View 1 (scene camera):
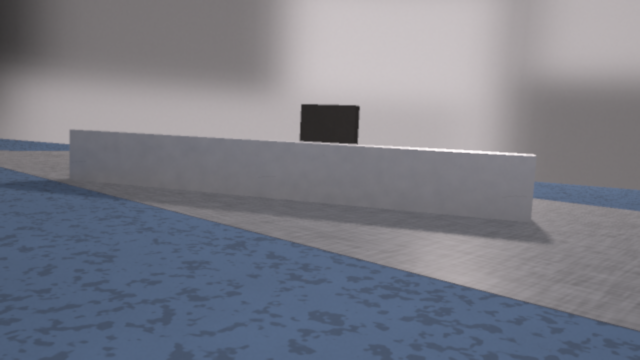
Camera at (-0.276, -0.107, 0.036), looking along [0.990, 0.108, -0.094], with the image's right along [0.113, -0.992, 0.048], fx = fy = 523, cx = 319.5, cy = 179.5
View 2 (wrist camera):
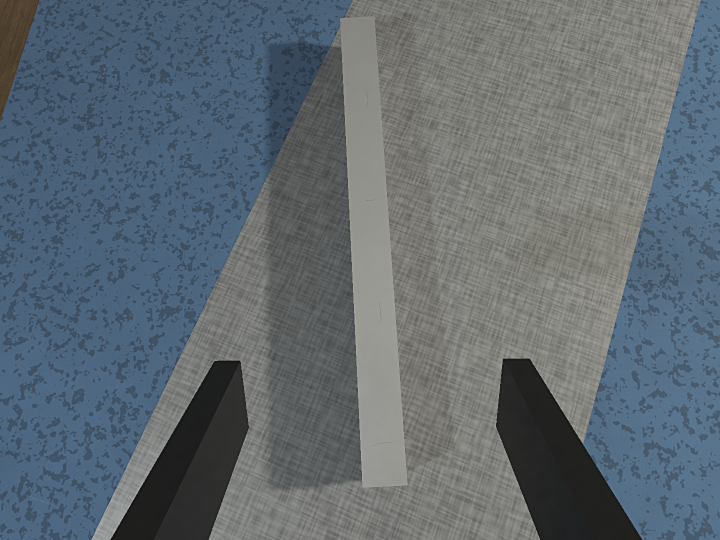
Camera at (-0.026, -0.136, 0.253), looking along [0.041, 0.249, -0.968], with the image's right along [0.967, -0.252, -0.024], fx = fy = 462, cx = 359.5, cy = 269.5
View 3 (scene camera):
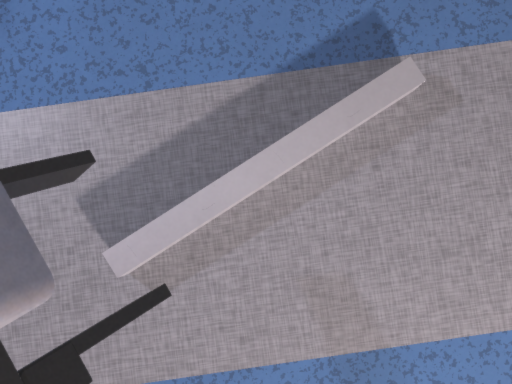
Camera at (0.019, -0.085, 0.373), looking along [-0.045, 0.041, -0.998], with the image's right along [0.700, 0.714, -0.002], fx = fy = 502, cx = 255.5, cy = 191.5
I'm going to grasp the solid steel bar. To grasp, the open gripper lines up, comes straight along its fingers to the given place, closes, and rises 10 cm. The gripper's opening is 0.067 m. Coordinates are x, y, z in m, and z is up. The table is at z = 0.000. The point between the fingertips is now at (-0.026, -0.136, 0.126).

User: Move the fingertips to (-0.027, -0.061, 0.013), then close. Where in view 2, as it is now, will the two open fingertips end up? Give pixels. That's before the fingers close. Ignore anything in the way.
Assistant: (271, 253) and (394, 251)

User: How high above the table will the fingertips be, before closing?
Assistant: 0.013 m

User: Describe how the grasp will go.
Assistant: It's held firmly, and lifts cleanly.

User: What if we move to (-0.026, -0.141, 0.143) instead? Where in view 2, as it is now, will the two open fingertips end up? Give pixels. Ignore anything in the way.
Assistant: (230, 415) and (526, 413)

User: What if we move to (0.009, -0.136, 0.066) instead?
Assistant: (371, 368) and (542, 366)
